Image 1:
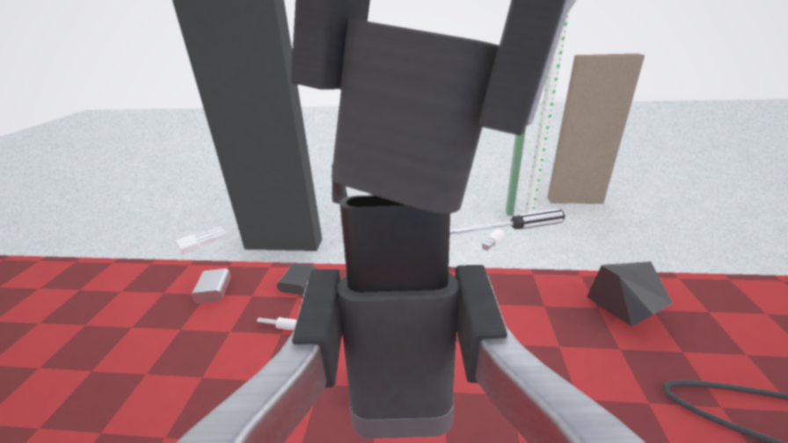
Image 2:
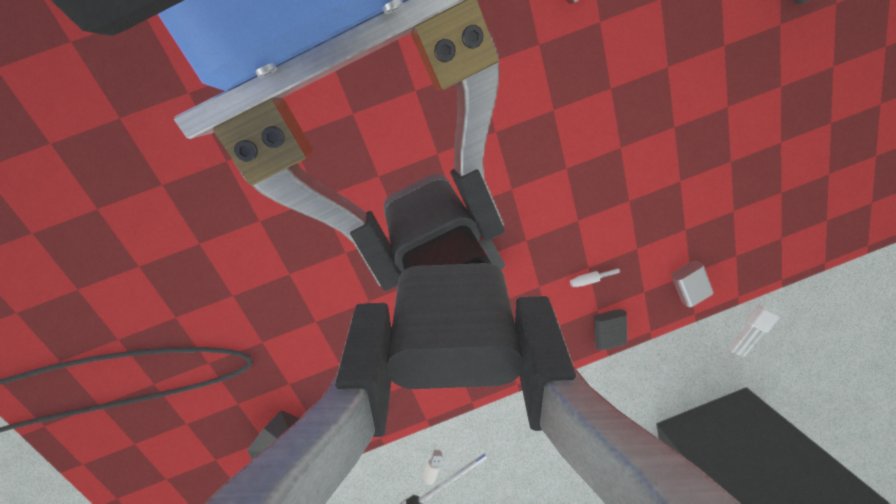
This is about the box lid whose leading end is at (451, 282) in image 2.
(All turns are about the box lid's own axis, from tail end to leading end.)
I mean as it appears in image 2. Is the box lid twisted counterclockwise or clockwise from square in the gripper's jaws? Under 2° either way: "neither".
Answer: neither
